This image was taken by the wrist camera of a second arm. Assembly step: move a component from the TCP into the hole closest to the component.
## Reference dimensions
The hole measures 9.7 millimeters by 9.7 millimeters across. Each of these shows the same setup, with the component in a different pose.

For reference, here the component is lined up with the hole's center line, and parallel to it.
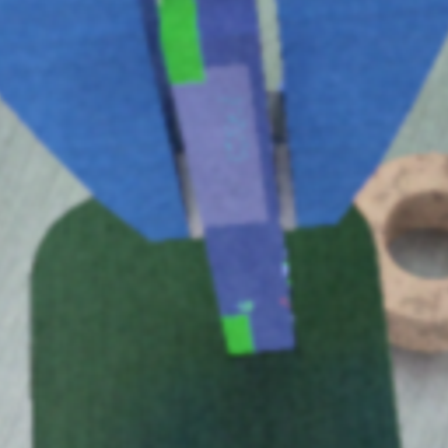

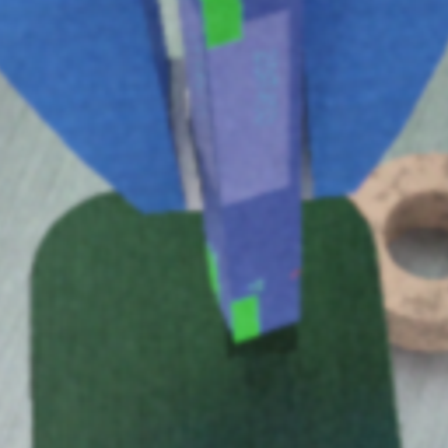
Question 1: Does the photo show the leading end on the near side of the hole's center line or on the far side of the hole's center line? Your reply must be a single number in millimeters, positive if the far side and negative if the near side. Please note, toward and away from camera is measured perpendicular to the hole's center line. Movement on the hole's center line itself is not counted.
-2.7
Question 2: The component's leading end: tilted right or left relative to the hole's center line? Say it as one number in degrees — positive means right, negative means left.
-3
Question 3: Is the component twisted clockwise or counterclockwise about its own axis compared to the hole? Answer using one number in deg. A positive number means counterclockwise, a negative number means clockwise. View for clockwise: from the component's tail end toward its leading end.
16
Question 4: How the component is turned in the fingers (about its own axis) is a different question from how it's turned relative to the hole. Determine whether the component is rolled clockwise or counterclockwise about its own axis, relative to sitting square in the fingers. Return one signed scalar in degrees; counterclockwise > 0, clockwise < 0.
16
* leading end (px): (255, 301)
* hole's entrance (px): (259, 322)

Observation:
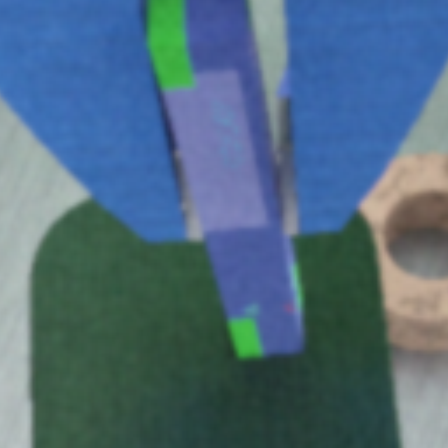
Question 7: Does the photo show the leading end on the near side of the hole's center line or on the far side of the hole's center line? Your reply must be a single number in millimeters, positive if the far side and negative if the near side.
-0.8
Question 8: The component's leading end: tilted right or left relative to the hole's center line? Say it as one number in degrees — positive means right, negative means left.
2
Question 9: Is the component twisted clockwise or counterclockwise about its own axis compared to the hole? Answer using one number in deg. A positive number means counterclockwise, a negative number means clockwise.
-2
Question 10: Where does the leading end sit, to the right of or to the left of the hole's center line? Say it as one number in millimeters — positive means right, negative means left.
1.2
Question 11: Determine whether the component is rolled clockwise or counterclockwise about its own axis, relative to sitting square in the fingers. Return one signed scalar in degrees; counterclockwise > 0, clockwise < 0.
0
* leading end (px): (269, 325)
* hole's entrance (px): (259, 322)

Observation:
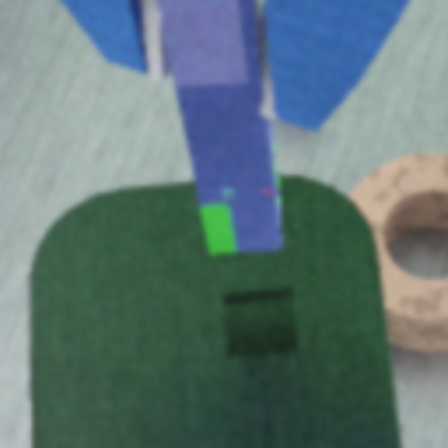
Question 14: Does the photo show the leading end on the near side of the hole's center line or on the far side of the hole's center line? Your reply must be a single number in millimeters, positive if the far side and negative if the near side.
3.9
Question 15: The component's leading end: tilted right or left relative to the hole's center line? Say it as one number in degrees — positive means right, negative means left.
0
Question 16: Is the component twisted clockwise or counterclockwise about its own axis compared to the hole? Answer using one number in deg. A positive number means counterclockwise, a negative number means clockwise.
-2
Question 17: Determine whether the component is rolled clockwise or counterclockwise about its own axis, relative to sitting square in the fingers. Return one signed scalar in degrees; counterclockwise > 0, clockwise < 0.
26
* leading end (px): (244, 220)
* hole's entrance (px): (259, 322)

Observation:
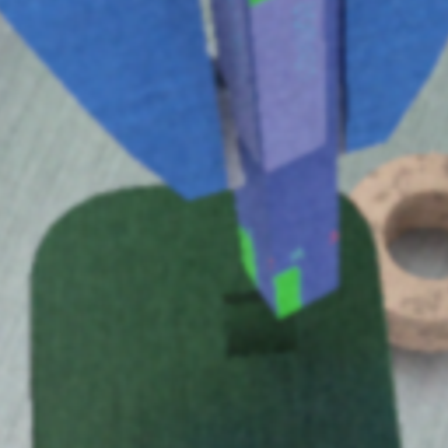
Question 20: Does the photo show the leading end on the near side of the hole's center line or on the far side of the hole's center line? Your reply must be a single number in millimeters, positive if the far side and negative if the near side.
0.2
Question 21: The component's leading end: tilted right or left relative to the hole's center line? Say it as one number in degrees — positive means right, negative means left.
-1
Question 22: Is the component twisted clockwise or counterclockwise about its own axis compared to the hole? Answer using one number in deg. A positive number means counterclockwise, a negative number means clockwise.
26
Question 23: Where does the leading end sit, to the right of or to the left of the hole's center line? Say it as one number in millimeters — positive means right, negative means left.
4.8
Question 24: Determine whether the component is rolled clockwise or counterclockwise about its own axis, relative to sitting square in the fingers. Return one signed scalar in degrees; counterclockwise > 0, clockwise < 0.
12
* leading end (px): (290, 276)
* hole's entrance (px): (259, 322)

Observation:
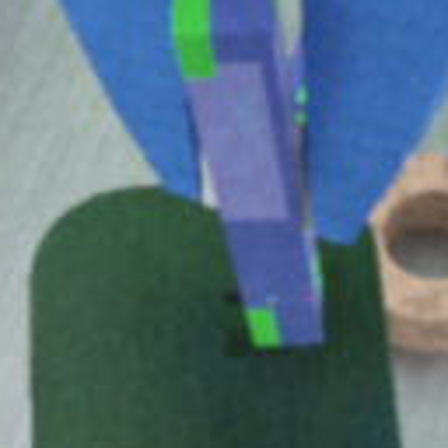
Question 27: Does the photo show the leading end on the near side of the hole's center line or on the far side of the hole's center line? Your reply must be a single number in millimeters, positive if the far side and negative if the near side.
-0.8
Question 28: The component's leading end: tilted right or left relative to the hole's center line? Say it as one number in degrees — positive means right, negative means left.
2
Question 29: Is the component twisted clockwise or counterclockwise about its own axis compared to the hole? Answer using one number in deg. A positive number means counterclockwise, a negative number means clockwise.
-5
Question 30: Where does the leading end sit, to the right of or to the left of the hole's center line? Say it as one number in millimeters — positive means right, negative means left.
3.9
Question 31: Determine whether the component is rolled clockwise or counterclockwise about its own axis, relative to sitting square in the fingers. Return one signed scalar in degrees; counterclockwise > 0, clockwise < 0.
23
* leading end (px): (288, 314)
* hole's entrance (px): (259, 322)

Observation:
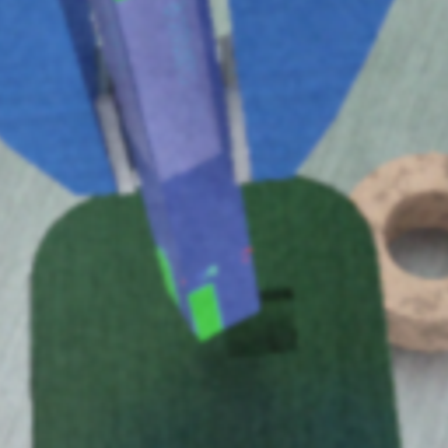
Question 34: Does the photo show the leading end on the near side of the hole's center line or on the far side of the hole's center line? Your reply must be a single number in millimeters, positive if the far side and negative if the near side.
-0.7
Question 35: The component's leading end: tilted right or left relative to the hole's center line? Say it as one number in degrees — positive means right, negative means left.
0
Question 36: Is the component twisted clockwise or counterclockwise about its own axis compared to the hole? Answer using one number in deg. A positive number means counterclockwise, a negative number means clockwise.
25
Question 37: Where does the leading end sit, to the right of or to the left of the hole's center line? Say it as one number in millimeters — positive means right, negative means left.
-5.3
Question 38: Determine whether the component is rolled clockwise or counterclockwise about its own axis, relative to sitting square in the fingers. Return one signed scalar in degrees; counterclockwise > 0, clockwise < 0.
25
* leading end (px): (214, 299)
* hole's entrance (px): (259, 322)

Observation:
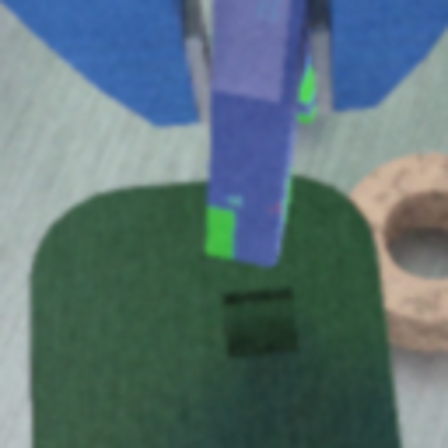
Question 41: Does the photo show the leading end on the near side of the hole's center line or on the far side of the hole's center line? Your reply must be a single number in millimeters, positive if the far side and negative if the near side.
5.9
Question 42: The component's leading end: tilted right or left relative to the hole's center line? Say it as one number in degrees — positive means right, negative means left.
-7
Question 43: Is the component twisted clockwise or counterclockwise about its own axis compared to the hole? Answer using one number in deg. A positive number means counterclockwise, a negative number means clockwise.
-15
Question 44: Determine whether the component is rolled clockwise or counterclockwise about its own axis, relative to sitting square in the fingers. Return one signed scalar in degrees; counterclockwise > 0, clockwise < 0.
-15
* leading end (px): (247, 231)
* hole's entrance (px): (259, 322)
